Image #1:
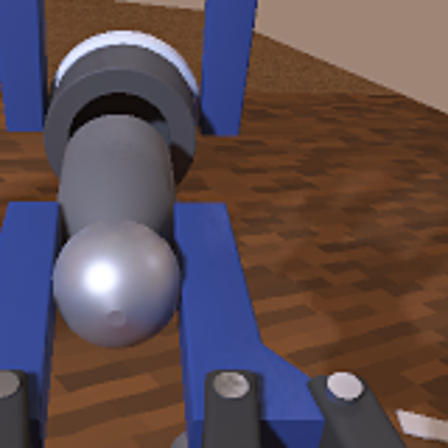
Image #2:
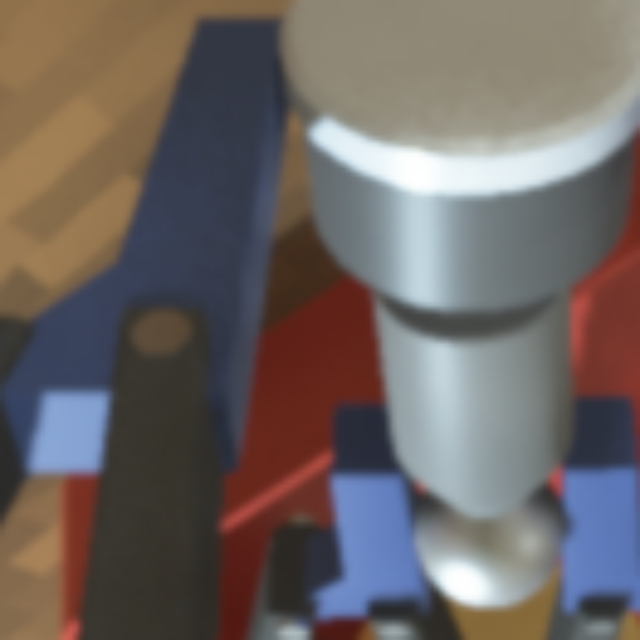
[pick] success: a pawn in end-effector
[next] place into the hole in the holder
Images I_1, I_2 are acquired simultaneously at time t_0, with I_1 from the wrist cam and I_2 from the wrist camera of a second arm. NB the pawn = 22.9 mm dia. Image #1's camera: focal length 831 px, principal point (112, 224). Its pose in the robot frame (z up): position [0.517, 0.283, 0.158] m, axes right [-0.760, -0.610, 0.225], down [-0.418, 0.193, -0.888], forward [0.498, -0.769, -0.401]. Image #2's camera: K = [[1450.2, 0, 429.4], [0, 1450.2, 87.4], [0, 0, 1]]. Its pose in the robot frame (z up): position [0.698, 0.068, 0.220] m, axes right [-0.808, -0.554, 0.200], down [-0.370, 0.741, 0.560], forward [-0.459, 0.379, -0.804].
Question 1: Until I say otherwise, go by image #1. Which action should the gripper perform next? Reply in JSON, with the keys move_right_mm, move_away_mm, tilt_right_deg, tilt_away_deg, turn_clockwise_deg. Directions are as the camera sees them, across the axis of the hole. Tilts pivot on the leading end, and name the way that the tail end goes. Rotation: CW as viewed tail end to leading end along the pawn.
{"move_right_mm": -0.1, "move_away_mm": -0.1, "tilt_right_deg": -2, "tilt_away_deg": 3, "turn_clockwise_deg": 0}
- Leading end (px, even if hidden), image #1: (117, 165)
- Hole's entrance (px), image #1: (119, 141)
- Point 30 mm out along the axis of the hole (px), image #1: (112, 203)
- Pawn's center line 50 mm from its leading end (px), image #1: (116, 285)
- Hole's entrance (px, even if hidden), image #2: (470, 191)
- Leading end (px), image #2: (471, 266)
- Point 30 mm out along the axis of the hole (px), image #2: (470, 365)
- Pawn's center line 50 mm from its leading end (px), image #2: (489, 528)
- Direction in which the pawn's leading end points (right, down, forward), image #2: [-0.07, -0.79, -0.61]
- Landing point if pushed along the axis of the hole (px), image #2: (471, 191)
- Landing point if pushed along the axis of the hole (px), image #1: (119, 142)
